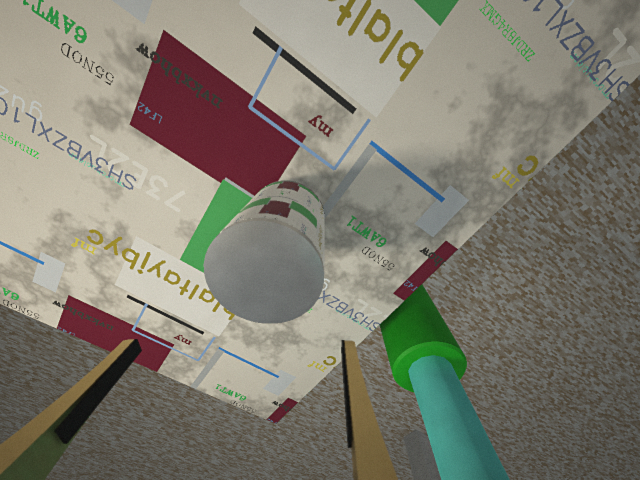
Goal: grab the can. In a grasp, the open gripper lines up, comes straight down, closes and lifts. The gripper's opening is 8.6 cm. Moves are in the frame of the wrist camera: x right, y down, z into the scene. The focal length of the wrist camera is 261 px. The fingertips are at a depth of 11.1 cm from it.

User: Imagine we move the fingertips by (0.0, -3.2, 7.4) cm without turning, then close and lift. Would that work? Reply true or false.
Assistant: true
